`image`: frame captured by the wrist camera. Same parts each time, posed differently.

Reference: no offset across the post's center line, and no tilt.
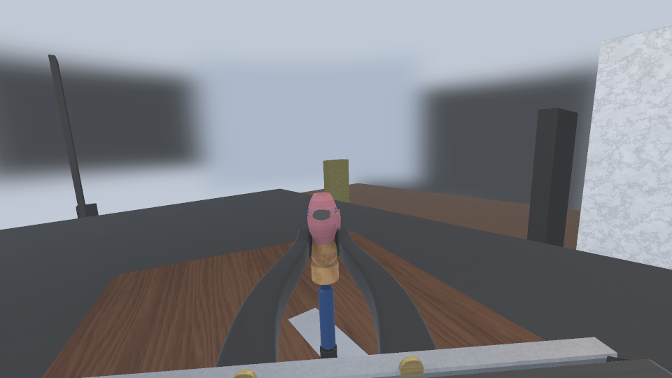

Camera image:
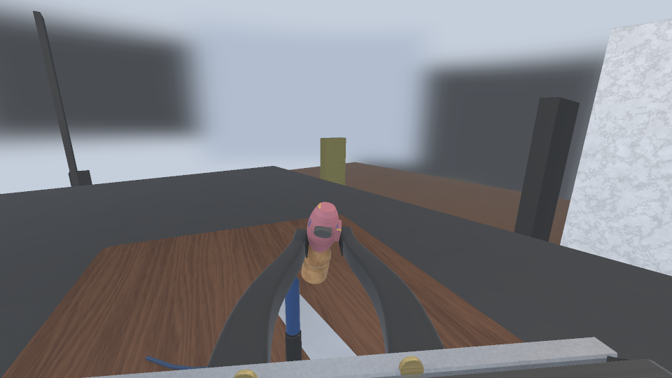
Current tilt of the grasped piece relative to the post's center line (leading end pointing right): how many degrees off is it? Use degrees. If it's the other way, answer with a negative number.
-7
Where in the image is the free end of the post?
[291, 278]

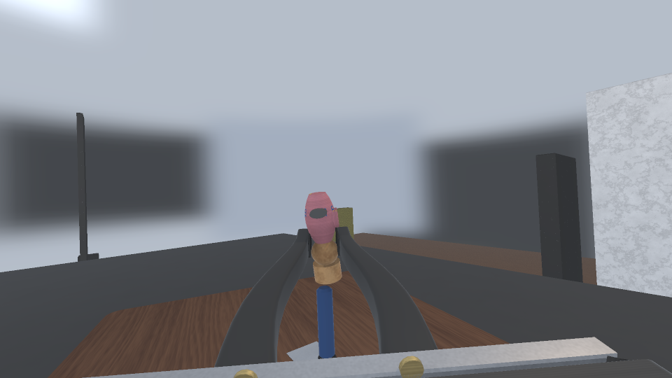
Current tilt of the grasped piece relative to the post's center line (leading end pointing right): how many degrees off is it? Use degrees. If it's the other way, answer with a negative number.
5
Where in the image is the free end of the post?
[324, 287]

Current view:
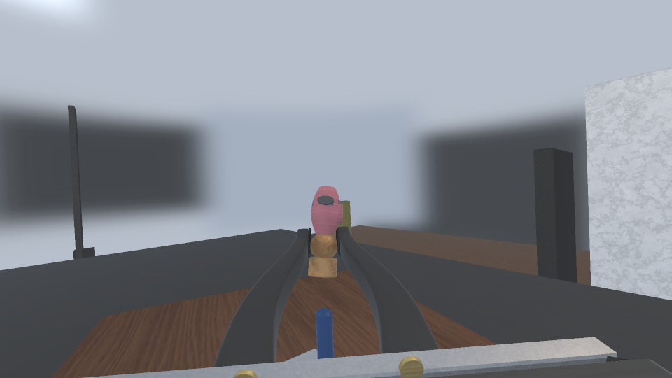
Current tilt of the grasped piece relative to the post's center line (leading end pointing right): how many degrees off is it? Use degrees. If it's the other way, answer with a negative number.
-6
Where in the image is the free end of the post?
[323, 310]
